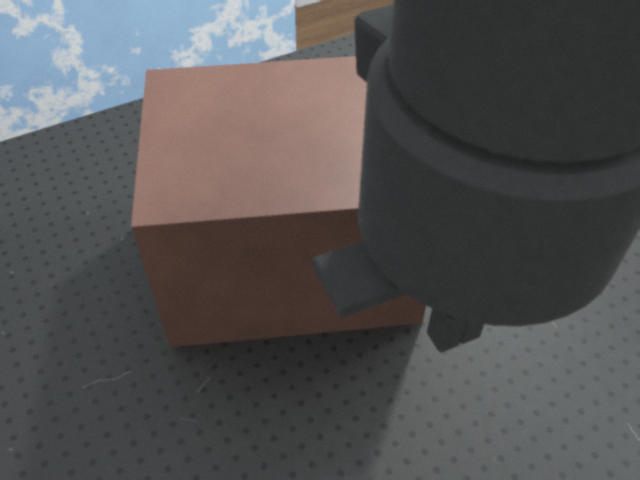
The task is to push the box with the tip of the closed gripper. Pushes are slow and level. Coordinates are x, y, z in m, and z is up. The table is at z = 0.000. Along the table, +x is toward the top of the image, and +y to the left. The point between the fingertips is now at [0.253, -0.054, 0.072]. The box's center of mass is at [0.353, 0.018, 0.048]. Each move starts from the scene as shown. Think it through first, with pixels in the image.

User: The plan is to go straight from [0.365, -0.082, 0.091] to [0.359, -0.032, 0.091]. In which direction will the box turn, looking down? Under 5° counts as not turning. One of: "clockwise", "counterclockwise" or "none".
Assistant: Center of mass: [286, 198]
Path: [486, 120] to [386, 128]
Looking along the push, its line passes 0.001 m right of the center of mass.
That leaves almost no lever to turn it.
Answer: none

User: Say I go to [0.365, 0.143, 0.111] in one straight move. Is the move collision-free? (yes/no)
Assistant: Path of the gripper's tip: [453, 334] to [21, 88]
Height above the table: 0.072 m to 0.111 m
After 0.076 m, a finger hits the box at [308, 211].
Answer: no
